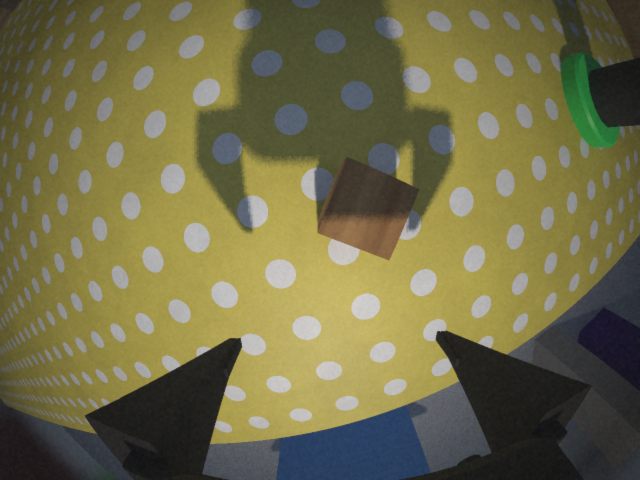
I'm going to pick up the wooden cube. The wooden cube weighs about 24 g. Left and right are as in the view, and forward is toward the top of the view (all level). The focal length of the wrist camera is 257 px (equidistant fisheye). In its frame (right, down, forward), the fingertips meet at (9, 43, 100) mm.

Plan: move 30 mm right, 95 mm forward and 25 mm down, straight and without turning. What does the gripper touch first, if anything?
Nothing
